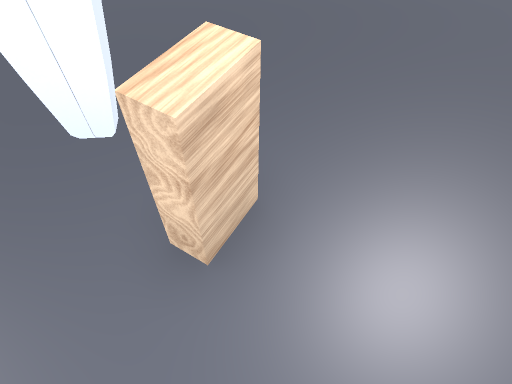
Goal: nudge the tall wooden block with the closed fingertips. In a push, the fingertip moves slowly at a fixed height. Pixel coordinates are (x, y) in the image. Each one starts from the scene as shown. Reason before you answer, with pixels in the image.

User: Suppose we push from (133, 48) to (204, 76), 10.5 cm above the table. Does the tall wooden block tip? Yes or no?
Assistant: Center of mass: (207, 160)
The push is 10.5 cm up, and the edge of the base is 1.4 cm past the center of mass.
Tipping takes table friction over about 0.1, and most tables have more.
Answer: Yes

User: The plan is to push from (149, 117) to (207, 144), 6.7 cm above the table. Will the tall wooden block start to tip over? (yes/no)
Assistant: Center of mass: (207, 160)
The push is 6.7 cm up, and the edge of the base is 1.4 cm past the center of mass.
Tipping takes table friction over about 0.2, and most tables have more.
Answer: yes
